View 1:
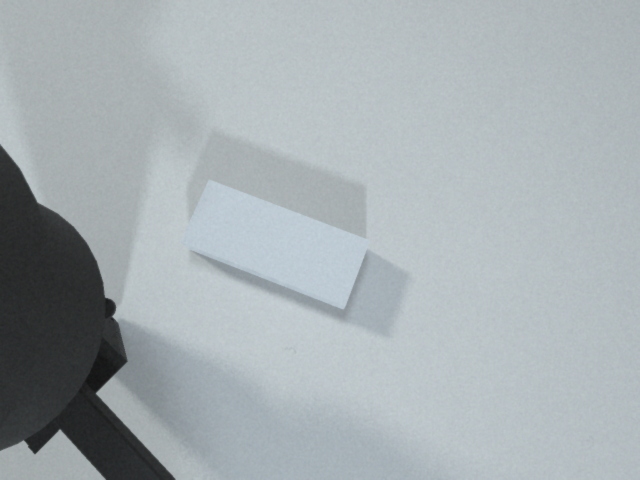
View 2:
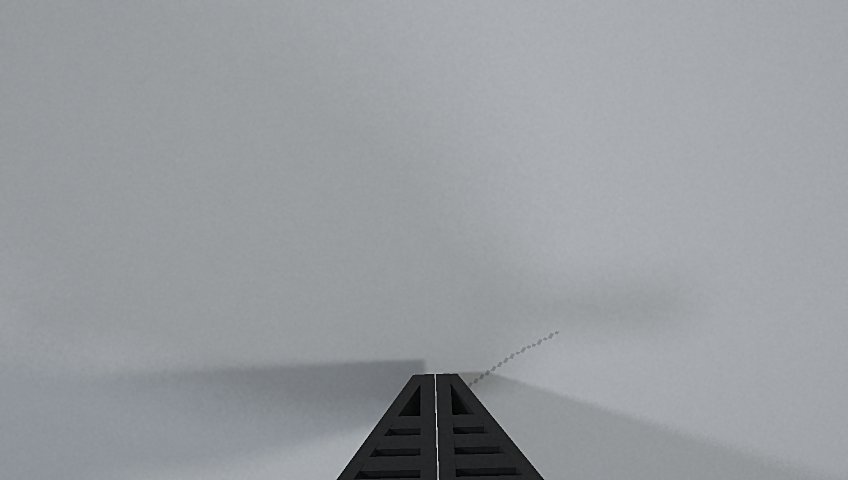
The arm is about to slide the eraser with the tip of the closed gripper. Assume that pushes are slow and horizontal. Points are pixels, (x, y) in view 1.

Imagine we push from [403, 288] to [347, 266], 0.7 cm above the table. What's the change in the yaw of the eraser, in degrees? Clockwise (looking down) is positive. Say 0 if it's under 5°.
0
